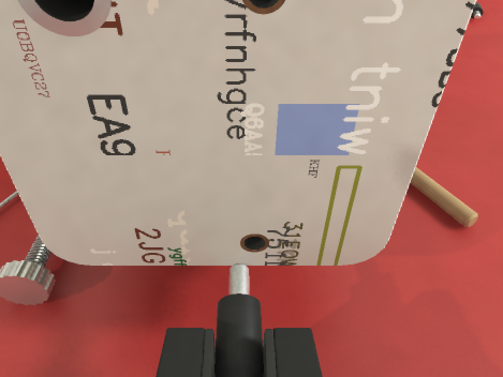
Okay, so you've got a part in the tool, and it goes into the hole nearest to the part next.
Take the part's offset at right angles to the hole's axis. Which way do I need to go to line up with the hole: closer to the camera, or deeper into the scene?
Closer to the camera.
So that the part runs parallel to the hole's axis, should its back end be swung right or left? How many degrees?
0.0°
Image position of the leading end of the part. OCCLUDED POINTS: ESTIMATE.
[239, 267]
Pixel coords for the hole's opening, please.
[254, 243]
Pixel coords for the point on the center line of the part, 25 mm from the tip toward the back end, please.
[239, 365]
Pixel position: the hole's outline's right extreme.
[265, 242]
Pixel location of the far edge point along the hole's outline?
[254, 249]
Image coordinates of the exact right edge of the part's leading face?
[245, 267]
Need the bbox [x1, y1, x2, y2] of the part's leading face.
[232, 263, 245, 271]
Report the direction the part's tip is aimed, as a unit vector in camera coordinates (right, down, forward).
[0.00, -0.58, 0.81]
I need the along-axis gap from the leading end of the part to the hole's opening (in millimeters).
0.1 mm
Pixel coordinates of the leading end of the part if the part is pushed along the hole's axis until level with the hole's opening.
[239, 266]
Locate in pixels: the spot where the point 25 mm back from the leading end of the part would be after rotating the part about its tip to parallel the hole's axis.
[239, 365]
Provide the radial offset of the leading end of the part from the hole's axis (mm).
11.6 mm
